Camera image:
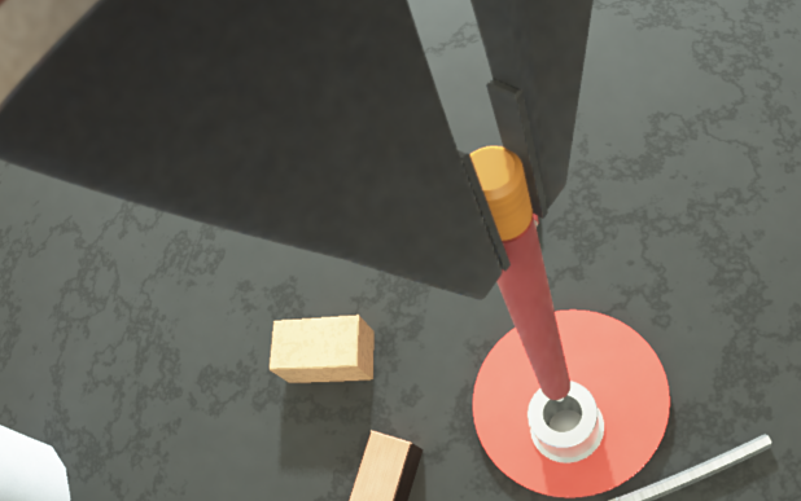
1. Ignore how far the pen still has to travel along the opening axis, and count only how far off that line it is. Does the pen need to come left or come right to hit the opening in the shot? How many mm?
Left, 0.9 mm
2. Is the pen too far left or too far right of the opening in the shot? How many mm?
Right, 0.9 mm
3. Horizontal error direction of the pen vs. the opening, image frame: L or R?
R
